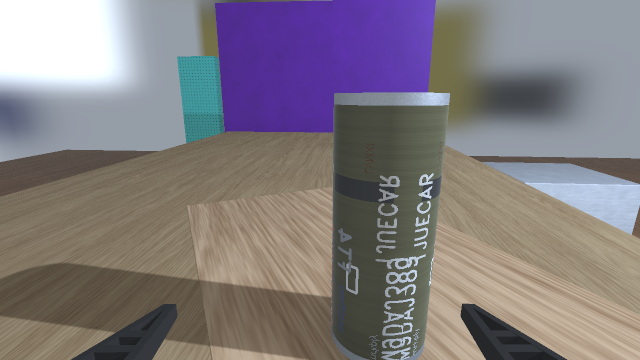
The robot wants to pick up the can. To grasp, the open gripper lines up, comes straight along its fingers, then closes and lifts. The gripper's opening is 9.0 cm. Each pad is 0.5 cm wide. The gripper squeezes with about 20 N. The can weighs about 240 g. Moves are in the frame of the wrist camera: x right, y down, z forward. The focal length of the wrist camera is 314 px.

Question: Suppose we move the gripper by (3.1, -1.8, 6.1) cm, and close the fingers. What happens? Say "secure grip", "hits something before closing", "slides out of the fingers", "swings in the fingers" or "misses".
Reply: secure grip

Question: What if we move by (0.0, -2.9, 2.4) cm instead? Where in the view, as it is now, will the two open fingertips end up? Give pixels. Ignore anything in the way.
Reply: (204, 211) and (434, 211)
